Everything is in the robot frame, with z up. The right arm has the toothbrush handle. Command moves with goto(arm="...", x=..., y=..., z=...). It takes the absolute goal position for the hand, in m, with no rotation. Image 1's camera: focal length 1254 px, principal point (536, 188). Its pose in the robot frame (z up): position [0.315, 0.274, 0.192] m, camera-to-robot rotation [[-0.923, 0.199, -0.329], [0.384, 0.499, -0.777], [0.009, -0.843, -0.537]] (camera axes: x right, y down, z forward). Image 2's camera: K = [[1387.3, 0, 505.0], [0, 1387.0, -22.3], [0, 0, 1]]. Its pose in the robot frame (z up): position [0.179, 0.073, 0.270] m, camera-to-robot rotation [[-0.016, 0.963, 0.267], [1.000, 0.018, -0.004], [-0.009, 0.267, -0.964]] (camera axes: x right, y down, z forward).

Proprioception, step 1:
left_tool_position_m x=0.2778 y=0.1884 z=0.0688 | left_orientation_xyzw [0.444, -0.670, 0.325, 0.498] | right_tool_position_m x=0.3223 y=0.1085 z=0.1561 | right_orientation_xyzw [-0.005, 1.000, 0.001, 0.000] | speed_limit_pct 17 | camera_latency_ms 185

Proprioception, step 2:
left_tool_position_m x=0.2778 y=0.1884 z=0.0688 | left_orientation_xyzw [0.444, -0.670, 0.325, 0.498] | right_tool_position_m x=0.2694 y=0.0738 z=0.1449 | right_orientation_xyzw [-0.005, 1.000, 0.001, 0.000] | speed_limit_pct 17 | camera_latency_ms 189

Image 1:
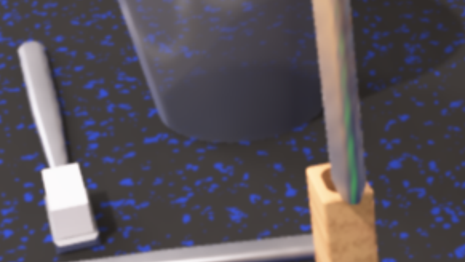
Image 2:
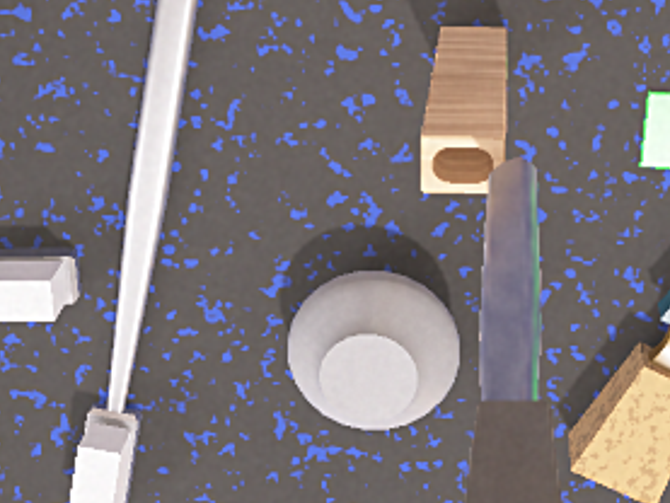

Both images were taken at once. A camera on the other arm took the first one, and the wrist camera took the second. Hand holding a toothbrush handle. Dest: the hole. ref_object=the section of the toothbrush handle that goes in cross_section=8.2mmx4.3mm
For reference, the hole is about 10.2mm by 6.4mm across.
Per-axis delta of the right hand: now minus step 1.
x=-0.0529 y=-0.0347 z=-0.0112
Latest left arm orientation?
[0.444, -0.670, 0.325, 0.498]
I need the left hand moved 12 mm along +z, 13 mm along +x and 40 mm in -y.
goto(arm="left", x=0.2908, y=0.1484, z=0.0808)
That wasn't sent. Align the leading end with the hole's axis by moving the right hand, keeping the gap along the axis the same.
goto(arm="right", x=0.2695, y=0.0656, z=0.1449)
